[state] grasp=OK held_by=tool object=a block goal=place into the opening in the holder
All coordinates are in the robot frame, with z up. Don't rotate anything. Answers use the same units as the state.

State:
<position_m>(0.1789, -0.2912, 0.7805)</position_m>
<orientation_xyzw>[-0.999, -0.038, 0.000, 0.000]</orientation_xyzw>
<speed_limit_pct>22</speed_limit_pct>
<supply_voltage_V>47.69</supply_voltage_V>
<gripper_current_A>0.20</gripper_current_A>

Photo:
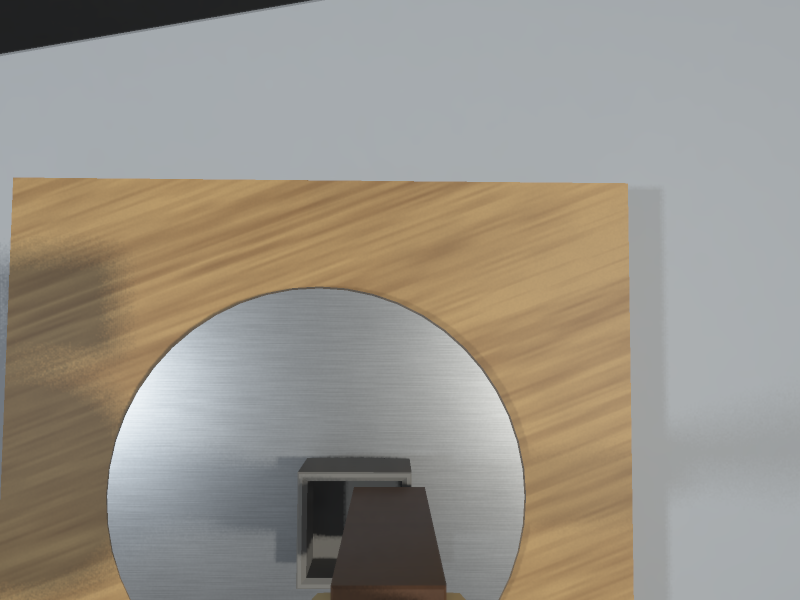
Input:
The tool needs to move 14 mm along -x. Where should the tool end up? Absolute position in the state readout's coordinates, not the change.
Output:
(0.1649, -0.2912, 0.7805)
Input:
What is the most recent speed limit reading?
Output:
22%
